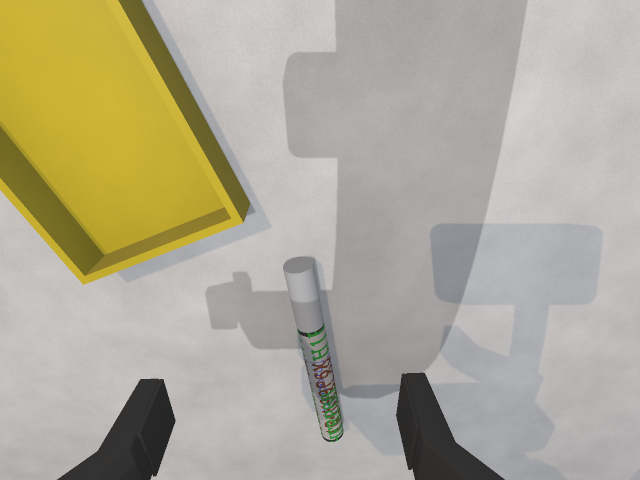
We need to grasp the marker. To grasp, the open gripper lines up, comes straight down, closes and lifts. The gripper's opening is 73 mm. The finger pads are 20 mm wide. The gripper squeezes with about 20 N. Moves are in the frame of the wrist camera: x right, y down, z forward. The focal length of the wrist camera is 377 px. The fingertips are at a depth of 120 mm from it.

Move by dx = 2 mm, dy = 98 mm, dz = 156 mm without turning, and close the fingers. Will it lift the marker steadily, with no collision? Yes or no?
No

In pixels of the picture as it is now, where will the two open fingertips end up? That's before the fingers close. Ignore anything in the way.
(257, 443) and (356, 440)

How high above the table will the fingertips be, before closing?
4 mm

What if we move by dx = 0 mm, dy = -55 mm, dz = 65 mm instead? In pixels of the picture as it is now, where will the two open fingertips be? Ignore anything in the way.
(222, 232) and (371, 230)

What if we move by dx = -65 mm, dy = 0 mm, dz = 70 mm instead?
(97, 341) and (242, 338)

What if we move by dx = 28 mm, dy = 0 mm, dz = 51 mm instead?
(275, 352) and (435, 348)

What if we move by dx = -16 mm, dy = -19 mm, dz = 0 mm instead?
(121, 341) and (350, 336)

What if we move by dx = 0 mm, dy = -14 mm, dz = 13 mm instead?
(184, 344) and (391, 340)

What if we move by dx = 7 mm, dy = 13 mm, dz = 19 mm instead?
(209, 414) and (407, 410)

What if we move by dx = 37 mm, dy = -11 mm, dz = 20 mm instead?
(290, 346) and (485, 342)

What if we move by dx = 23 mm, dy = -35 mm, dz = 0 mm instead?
(243, 289) and (471, 284)
